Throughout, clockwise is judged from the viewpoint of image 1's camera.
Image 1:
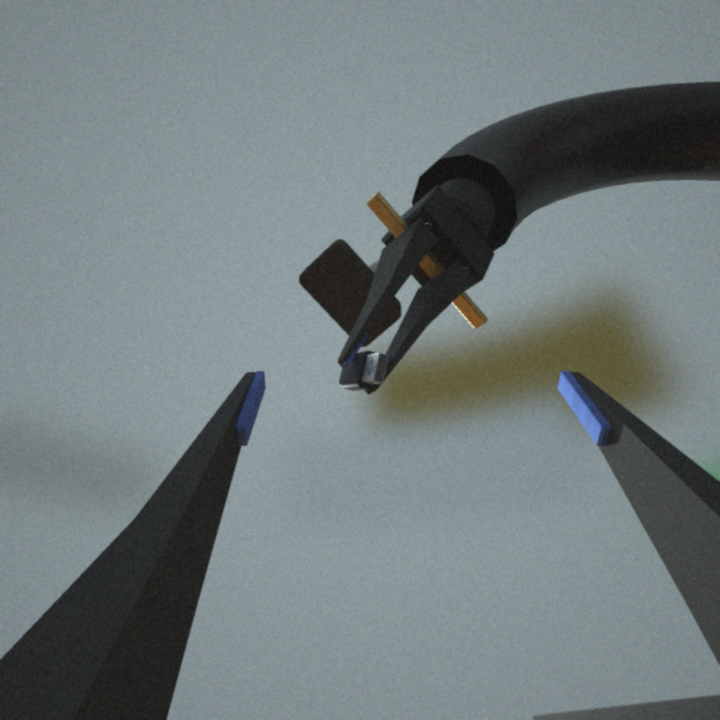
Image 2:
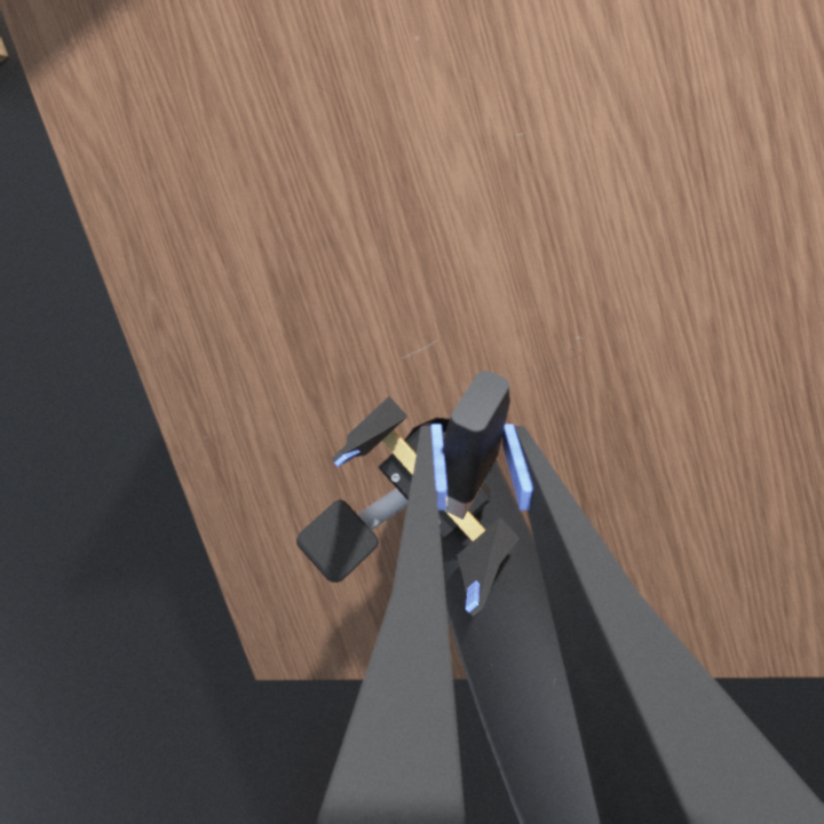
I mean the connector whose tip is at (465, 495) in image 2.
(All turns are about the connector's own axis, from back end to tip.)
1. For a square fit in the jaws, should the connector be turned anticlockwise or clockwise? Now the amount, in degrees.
29° clockwise

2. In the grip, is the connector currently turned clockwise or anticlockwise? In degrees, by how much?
29° anticlockwise

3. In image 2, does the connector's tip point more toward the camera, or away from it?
away
